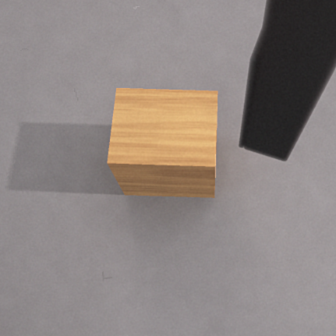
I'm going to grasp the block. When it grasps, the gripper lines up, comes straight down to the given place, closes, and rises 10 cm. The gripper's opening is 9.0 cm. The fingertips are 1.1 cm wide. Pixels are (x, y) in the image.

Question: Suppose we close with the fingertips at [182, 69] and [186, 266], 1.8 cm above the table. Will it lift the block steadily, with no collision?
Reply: Yes
